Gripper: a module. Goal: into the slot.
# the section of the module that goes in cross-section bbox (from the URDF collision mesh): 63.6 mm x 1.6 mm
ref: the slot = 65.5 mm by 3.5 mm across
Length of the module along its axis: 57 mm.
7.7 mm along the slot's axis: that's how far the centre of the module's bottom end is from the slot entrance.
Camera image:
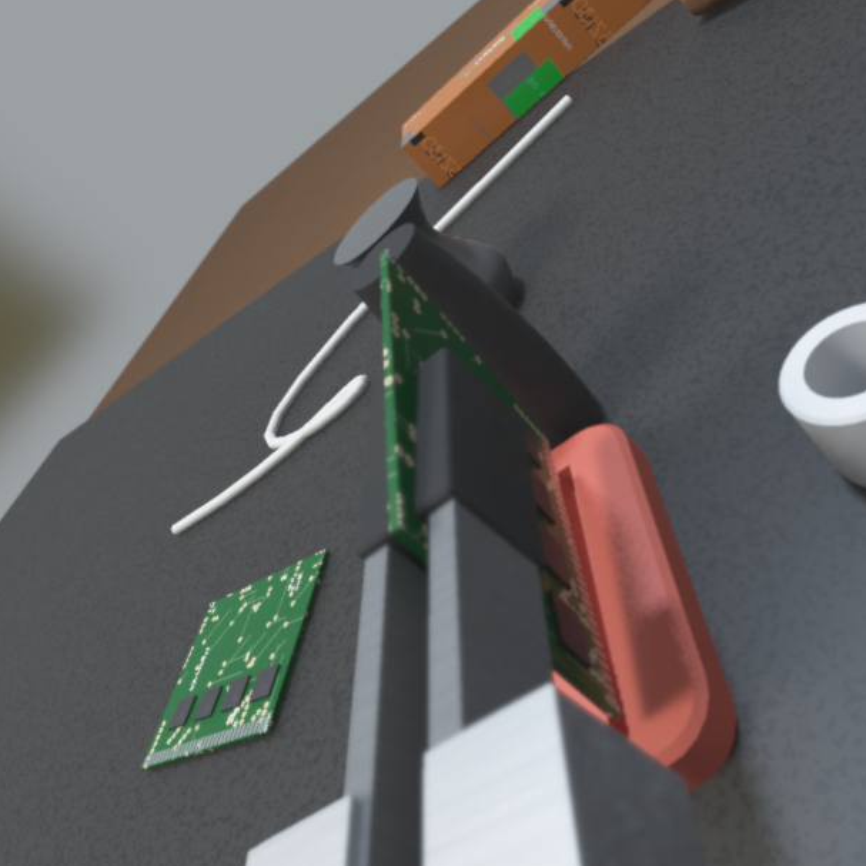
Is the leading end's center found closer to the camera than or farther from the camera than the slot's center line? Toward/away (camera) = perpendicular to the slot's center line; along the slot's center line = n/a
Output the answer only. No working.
closer
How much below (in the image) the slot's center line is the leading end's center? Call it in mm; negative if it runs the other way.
-2
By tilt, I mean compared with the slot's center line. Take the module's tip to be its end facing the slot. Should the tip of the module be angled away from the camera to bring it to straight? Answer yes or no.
no
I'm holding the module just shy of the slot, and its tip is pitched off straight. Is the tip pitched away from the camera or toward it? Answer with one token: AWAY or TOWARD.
AWAY
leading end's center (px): [574, 554]
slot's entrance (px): [587, 580]
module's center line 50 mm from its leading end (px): [415, 389]
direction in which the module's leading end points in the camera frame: [0.55, 0.62, 0.56]
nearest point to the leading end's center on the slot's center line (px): [562, 559]
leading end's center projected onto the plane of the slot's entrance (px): [598, 575]
